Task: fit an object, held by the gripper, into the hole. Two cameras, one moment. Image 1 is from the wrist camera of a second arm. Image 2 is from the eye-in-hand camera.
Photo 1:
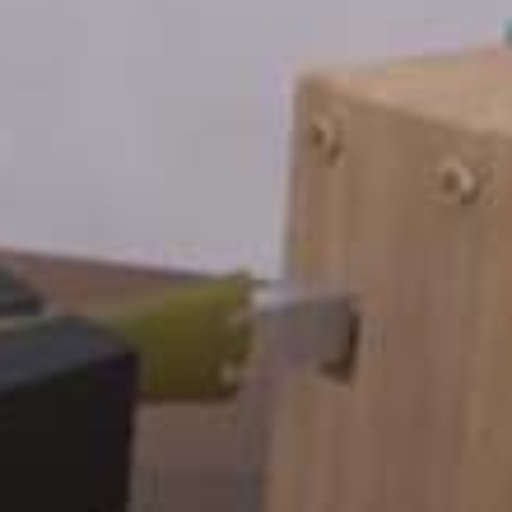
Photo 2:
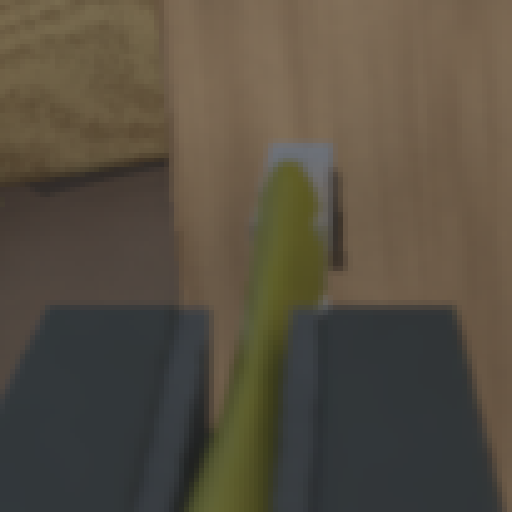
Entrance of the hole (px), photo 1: (339, 344)
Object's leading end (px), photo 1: (337, 319)
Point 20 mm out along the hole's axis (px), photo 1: (190, 384)
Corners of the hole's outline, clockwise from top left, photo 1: (325, 300), (360, 314), (353, 387), (319, 372)
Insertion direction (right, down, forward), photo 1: [0.70, -0.26, 0.67]
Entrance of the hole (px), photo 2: (307, 222)
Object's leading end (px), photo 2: (302, 190)
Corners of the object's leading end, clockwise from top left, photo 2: (272, 141), (333, 142), (333, 238), (272, 238)
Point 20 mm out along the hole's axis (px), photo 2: (297, 354)
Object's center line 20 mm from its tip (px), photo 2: (282, 299)
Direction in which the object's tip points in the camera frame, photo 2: [0.03, -0.15, 0.99]
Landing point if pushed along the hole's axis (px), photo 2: (303, 188)
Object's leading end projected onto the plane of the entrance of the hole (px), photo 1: (340, 318)

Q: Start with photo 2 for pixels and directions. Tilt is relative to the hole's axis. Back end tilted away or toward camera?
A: toward

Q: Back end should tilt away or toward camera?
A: away

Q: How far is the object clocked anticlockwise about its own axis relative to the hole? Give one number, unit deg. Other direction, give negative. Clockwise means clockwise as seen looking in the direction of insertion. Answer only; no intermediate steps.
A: -3

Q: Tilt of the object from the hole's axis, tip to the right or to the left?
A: Right

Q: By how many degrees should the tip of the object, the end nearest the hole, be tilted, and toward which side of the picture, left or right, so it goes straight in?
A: 2° to the left

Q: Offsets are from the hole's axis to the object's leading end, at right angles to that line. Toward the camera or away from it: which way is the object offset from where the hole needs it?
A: Toward

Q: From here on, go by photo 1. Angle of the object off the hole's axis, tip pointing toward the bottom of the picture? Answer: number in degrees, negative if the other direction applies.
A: 4

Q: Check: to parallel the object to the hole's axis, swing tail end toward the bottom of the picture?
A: Yes
